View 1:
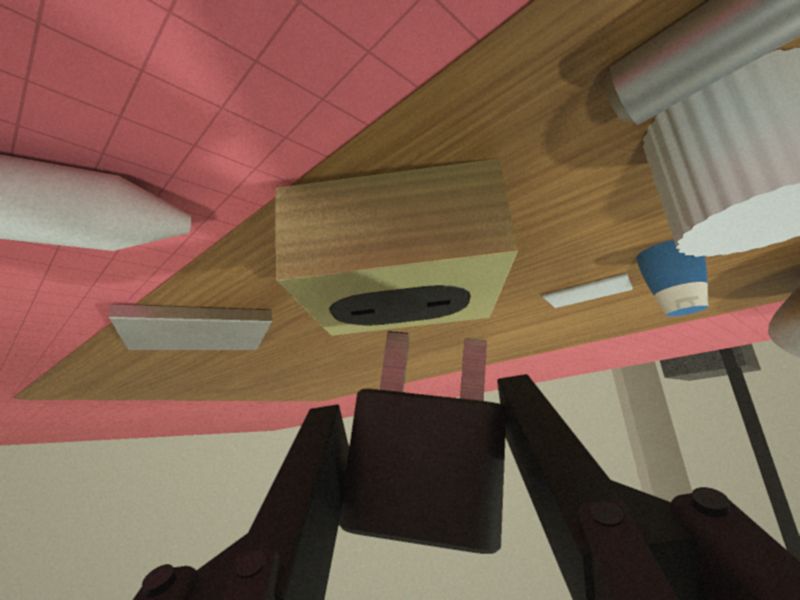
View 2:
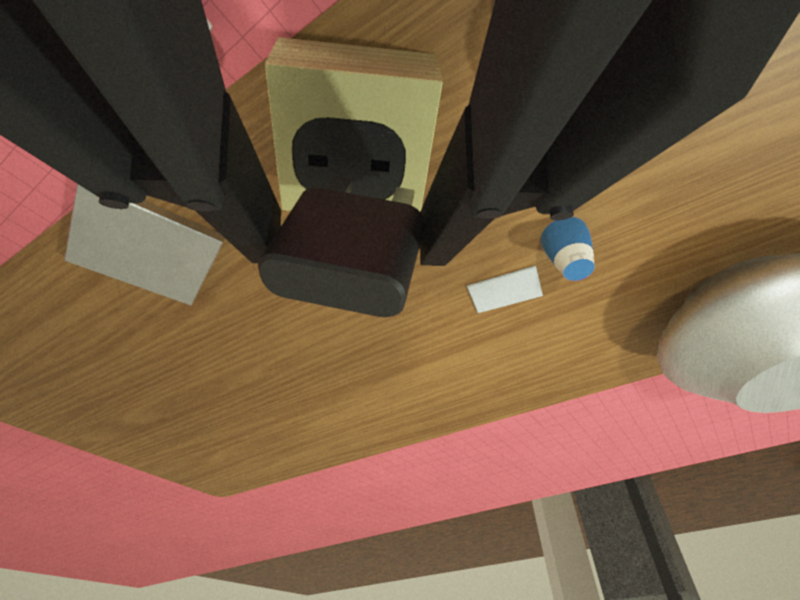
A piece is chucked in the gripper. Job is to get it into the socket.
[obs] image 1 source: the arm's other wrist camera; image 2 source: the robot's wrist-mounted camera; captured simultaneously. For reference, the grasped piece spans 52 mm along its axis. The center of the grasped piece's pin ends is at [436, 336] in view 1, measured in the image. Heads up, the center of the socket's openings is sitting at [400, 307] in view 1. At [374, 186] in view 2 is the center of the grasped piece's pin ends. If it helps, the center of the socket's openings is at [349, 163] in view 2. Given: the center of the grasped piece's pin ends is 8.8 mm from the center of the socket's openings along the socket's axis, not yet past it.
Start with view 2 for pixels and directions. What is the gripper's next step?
Swing the piece's rear end 12 deg right, pivoting on its tip. Move the piece 9.4 mm left and 2.9 mm towards the camera. Then push it straight in.

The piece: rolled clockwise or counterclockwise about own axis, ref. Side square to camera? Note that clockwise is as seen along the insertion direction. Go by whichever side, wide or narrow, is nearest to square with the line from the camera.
counterclockwise
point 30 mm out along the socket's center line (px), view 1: [411, 414]
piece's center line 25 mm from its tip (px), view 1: [428, 426]
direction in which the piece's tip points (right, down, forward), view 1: [0.12, -0.95, 0.30]
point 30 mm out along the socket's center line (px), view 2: [343, 214]
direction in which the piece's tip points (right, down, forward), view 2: [0.19, -0.71, 0.68]
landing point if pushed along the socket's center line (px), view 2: [375, 173]
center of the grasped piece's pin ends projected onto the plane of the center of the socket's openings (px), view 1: [432, 307]

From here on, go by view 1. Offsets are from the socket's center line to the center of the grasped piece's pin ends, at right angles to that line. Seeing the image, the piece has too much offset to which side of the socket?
The right

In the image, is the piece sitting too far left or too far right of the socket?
Right

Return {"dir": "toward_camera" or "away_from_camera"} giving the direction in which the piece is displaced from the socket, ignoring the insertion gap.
{"dir": "away_from_camera"}

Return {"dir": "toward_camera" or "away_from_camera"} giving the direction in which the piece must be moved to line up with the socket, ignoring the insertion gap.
{"dir": "toward_camera"}
